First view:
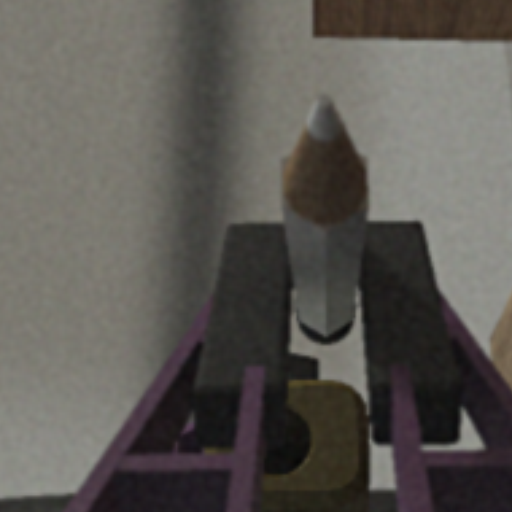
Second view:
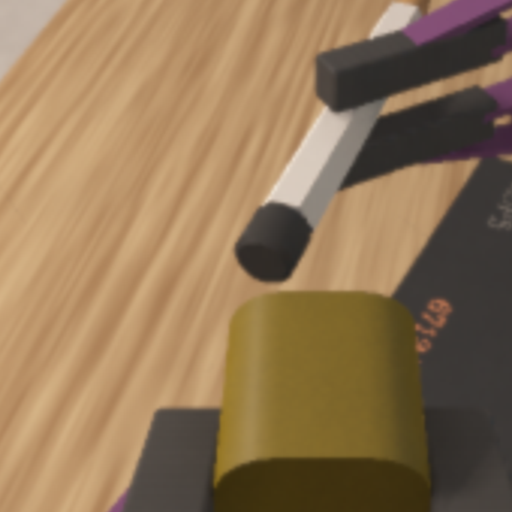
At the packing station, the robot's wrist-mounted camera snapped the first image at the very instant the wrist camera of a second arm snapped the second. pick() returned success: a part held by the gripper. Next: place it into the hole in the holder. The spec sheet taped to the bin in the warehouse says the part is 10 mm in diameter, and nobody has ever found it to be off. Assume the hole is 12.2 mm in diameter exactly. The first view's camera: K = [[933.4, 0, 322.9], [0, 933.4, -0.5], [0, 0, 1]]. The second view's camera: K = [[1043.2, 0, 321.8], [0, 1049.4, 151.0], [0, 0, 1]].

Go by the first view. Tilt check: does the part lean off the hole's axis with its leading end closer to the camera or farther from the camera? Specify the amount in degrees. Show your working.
Leading end at [325, 314]
50 mm back along its center line: [325, 243]
If it were straight, that would be at [322, 119]
The difference has a component of 107.8 px closer to the camera
At about 6.17 px/mm, that's 107.8 / 6.17 = 17.5 mm
Its back end leans asin(17.5 / 50) = 20° that way, so its leading end points farther from the camera
Answer: Farther, 20°
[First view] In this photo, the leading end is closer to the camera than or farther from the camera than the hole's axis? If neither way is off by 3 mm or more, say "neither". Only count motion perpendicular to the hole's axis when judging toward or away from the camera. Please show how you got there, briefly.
The first view: leading end at [325, 314], hole at [278, 439]
The second view: leading end at [261, 263], hole at [326, 352]
Let g be the gap along the axis, d the offset away from the first view's camera, and s the offset to the right in the first view
s ≈ 9.5 mm
In the first view it looks 18.2 mm out along the axis: 0.4 g + 0.91 d - 0.06 s = 18.2
In the second view it looks 13.2 mm out along the axis: 0.76 g + 0.04 d - 0.65 s = 13.2
Solving: g = 25.0 mm, d = 9.6 mm
Answer: Farther
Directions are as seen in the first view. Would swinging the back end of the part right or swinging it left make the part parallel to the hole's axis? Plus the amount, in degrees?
Right, 1°
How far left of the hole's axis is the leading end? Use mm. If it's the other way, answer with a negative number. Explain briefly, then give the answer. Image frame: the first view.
Leading end at [325, 314], hole at [278, 439]
Gap along the axis ≈ 25.3 mm
Pushed straight in, it lands at [326, 385]
Its miss has a component of 51.5 px right
Scale that way ≈ 5.4 px/mm
Offset = 51.5 / 5.4 = 9.5 mm
Answer: -9.5
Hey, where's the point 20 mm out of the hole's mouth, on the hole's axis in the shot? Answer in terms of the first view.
[273, 386]
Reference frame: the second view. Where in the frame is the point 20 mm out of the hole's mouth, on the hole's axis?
[325, 244]
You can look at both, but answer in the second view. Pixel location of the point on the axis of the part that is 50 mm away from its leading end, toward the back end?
[365, 88]
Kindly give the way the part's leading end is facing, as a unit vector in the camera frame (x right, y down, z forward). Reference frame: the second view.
[-0.35, 0.58, -0.74]
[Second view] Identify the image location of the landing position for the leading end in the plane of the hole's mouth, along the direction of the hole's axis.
[252, 397]
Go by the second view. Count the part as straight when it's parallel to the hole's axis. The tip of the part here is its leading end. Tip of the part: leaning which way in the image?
Left
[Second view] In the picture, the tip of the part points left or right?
left
